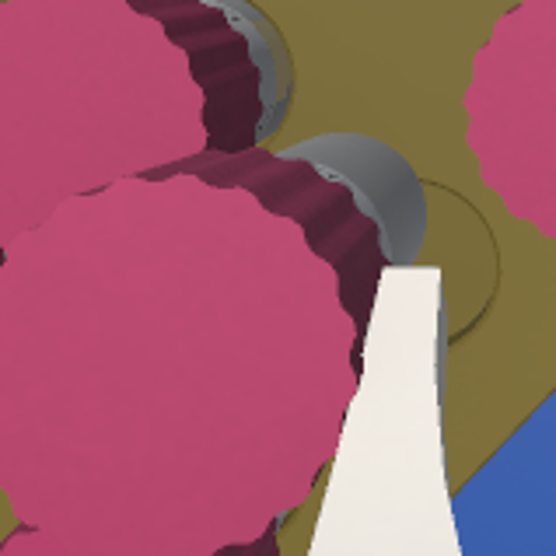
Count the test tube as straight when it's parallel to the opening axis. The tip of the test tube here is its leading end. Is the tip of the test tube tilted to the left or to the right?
The tip is tilted to the left.

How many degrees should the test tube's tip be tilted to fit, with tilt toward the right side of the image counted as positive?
1.6°

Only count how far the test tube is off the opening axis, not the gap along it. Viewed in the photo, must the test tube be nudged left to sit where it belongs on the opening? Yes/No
No

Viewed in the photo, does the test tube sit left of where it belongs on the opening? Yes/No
Yes

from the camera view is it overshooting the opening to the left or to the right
to the left

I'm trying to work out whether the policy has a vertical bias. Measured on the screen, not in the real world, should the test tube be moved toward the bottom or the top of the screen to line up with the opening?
Bottom

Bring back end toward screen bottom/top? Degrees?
Toward screen bottom, 4.8°
